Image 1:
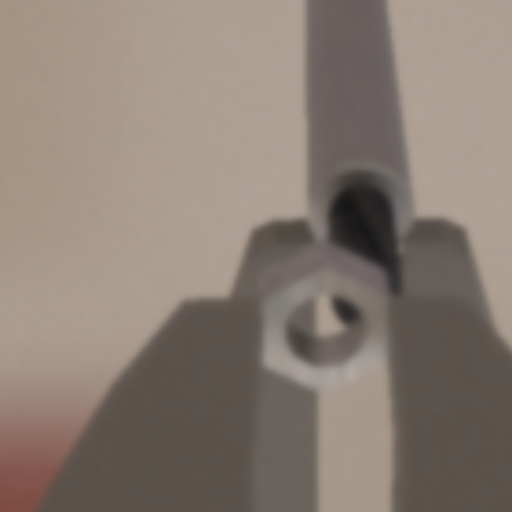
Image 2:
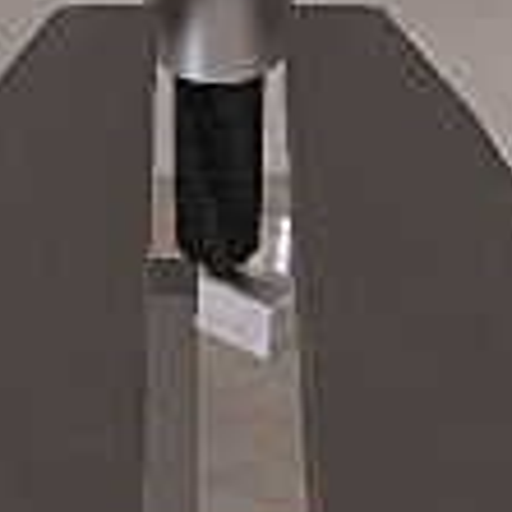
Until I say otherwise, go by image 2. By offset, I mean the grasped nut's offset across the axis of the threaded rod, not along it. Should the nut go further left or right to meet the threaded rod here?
left
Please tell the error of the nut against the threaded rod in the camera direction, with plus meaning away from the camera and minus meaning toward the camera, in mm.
+1 mm
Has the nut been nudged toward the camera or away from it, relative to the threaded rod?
Away from it
